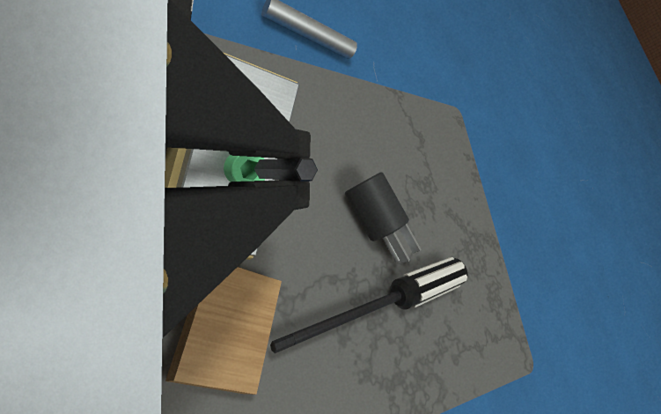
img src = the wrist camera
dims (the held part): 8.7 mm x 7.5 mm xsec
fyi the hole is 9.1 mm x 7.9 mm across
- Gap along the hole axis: 11.7 mm

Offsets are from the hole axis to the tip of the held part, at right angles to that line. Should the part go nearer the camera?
Yes

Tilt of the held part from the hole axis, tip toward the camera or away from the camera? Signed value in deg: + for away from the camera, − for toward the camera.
0
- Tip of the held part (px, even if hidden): (264, 169)
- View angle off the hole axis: 20°
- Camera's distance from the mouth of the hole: 17.8 cm
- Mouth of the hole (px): (250, 170)
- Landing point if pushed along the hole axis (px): (253, 167)
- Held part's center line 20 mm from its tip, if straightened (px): (285, 173)

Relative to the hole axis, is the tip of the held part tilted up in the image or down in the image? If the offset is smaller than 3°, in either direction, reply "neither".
Down

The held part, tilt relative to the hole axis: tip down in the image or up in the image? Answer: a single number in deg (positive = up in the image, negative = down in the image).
-4

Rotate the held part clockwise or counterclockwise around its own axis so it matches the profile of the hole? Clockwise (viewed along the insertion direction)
Clockwise

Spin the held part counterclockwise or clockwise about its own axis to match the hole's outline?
Clockwise
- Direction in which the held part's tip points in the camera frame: [-0.59, -0.01, 0.81]
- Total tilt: 4°
